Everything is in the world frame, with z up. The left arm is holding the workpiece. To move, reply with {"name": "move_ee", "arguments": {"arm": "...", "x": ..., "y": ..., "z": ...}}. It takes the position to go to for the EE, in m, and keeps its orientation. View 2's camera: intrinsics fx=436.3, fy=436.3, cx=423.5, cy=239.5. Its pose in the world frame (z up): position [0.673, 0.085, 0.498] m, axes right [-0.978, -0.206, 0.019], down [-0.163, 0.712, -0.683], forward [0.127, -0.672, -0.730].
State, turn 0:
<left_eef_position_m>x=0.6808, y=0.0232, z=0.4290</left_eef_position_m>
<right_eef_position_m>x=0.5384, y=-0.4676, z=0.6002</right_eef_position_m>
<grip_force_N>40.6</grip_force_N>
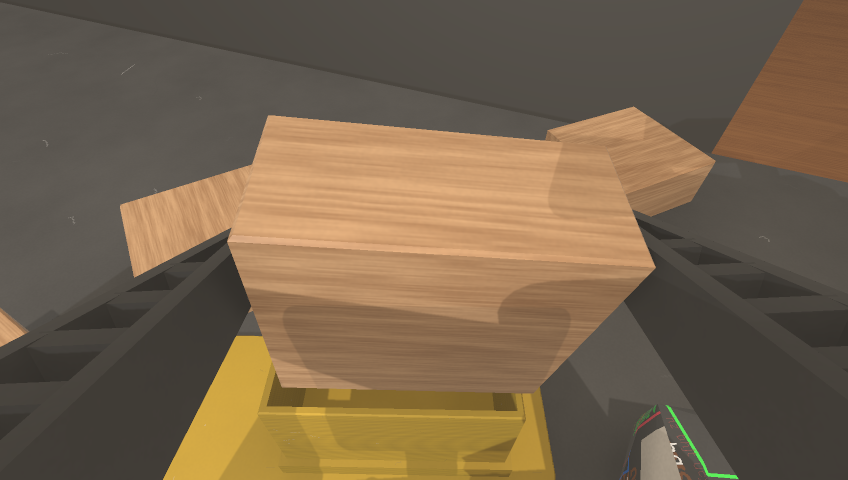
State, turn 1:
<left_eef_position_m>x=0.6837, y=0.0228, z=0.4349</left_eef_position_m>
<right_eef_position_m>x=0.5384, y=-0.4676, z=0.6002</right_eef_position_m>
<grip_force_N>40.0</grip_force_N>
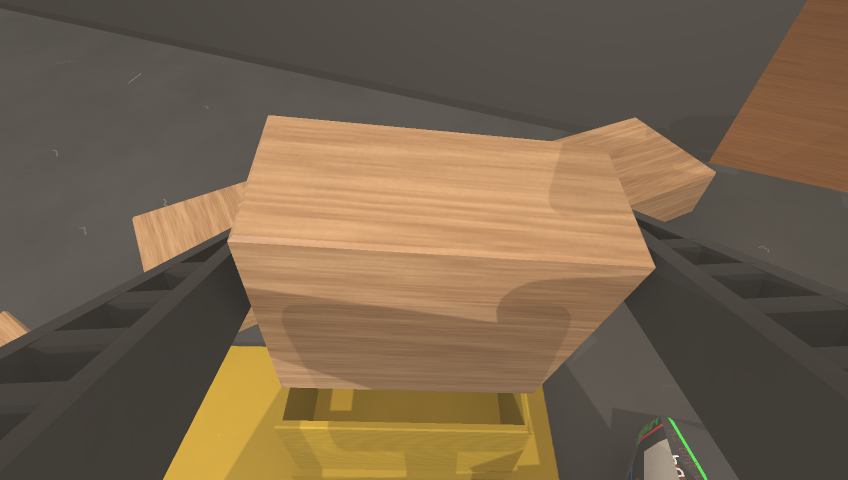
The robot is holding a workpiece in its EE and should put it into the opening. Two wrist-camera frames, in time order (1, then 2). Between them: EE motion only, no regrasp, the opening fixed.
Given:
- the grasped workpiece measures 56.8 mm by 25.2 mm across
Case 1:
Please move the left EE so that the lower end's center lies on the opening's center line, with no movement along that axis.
{"name": "move_ee", "arguments": {"arm": "left", "x": 0.6850, "y": 0.0234, "z": 0.4349}}

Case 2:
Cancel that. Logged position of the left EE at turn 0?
x=0.6808, y=0.0232, z=0.4290

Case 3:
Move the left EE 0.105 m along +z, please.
{"name": "move_ee", "arguments": {"arm": "left", "x": 0.6837, "y": 0.0228, "z": 0.5399}}

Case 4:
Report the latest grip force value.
40.0 N
